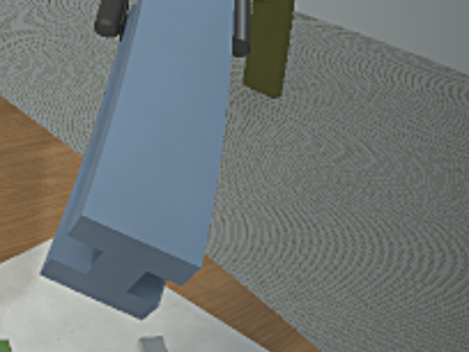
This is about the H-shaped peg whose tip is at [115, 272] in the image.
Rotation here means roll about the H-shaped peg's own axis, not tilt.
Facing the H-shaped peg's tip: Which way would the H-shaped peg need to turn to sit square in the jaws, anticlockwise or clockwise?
anticlockwise
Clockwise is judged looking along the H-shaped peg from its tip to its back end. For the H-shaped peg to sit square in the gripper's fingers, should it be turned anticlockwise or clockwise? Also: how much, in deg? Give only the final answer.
anticlockwise, 17°
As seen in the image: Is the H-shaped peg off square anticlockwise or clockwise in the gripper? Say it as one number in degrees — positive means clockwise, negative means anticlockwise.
17
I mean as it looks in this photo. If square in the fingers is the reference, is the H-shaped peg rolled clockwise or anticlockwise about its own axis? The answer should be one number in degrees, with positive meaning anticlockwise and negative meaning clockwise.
-17
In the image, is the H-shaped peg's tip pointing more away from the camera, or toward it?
toward
